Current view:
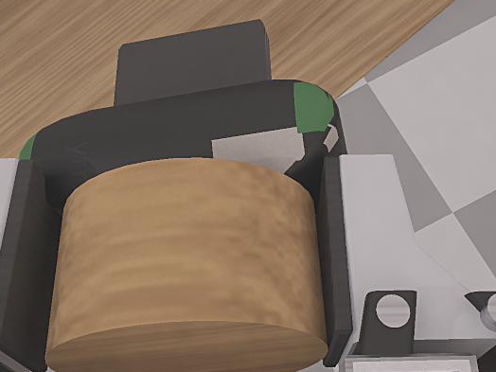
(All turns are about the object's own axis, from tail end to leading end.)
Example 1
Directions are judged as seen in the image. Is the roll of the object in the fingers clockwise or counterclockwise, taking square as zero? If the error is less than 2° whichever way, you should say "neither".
counterclockwise
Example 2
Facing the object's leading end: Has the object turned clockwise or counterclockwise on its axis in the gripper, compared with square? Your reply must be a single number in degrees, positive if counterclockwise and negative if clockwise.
-12
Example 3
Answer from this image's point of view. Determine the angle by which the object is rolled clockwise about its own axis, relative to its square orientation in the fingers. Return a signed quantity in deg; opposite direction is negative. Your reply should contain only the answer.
-12
